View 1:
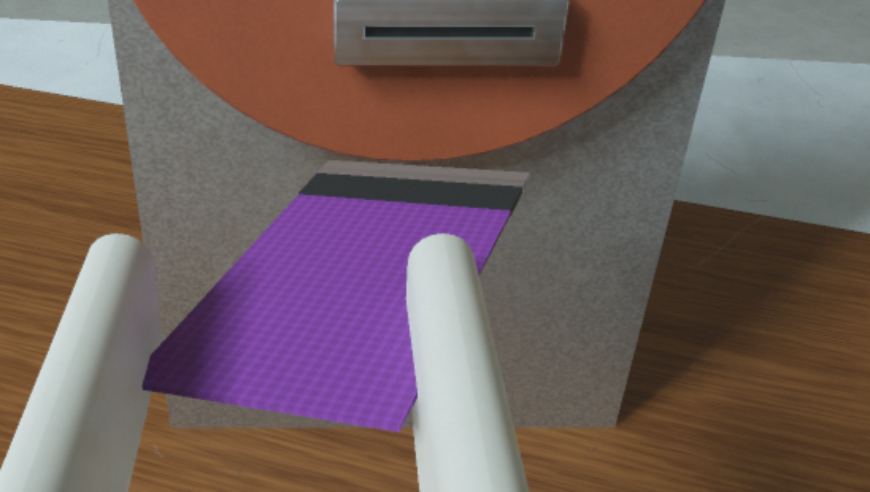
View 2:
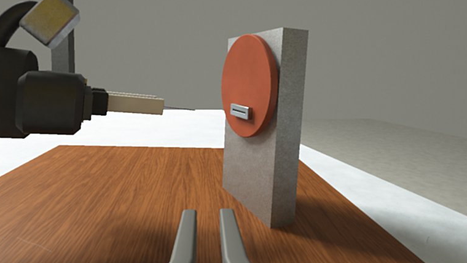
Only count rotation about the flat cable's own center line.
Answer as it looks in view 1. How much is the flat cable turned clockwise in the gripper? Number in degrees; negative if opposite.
-6

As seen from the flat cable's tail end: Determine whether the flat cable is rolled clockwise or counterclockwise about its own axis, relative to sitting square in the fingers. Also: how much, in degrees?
6° counterclockwise

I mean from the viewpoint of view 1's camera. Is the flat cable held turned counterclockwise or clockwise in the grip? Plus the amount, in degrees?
6° counterclockwise

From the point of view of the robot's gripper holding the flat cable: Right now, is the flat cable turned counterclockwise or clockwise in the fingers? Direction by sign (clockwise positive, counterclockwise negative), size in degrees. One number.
-6
